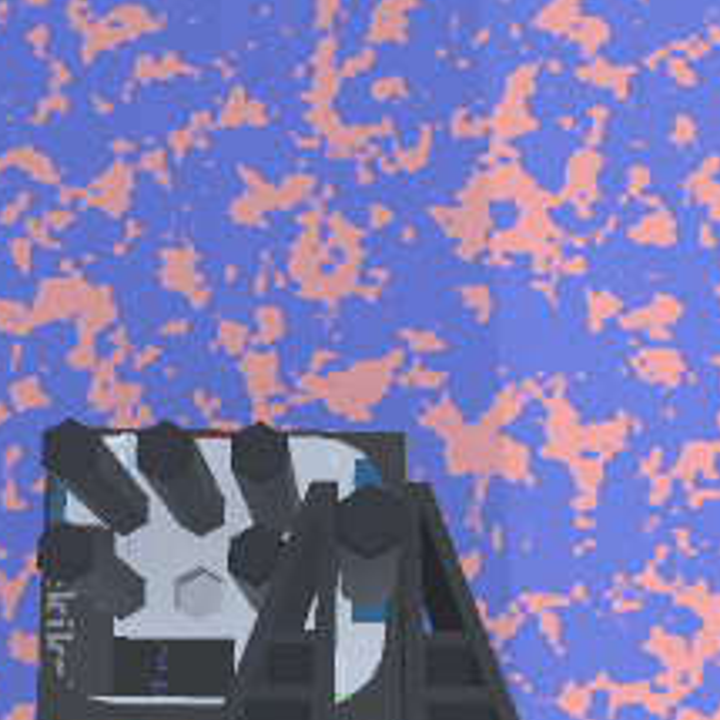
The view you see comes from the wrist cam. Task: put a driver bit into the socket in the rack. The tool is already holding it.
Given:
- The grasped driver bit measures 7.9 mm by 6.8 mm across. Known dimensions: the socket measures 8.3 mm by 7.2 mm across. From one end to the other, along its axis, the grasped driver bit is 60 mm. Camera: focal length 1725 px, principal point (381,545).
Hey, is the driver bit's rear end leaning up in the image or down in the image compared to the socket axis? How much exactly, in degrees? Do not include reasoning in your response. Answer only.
0°
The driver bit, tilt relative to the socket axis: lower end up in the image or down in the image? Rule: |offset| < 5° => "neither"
neither
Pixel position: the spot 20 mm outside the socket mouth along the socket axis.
(185,579)
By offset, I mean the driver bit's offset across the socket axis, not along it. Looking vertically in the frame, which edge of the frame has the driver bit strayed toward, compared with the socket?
The bottom edge
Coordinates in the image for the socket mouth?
(198,593)
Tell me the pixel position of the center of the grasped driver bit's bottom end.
(366,582)
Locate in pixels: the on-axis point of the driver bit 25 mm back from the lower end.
(368,560)
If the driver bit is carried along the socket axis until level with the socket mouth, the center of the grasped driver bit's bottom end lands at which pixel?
(365,599)
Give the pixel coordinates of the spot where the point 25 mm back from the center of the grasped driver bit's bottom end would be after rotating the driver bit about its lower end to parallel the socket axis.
(368,560)
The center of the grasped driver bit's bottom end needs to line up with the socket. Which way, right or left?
Left
